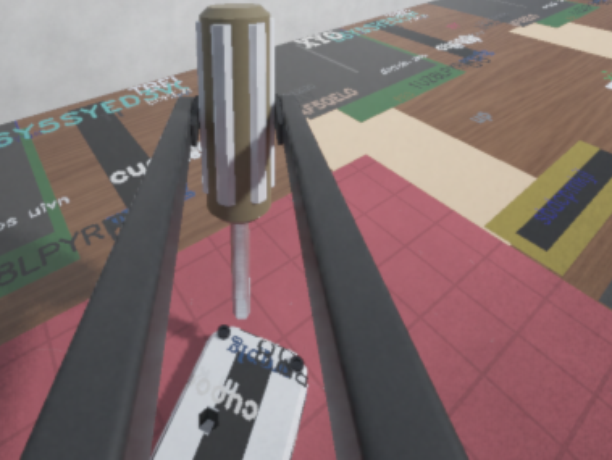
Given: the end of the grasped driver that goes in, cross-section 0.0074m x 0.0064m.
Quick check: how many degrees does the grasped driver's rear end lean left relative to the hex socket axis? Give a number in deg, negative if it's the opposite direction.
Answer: 0

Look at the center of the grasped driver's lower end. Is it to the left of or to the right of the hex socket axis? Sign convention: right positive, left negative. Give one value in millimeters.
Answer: 14.1

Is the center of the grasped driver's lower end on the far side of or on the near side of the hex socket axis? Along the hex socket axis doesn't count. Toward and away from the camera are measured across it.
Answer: far side

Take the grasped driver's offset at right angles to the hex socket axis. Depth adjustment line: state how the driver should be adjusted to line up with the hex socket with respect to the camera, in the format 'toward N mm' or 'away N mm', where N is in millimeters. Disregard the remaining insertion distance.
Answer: toward 30.8 mm

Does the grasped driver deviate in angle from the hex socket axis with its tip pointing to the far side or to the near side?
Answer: near side

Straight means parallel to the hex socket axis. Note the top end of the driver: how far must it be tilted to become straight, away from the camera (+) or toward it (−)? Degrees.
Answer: -11°

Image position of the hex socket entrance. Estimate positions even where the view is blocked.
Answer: [208, 419]

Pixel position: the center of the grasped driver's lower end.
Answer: [241, 313]

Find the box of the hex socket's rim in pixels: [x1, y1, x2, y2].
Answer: [197, 406, 218, 433]

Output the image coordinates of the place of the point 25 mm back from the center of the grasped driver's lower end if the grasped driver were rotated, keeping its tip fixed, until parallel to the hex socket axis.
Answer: [241, 270]

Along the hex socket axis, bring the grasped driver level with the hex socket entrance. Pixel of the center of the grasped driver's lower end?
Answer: [241, 328]

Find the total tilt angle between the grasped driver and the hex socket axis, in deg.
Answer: 11
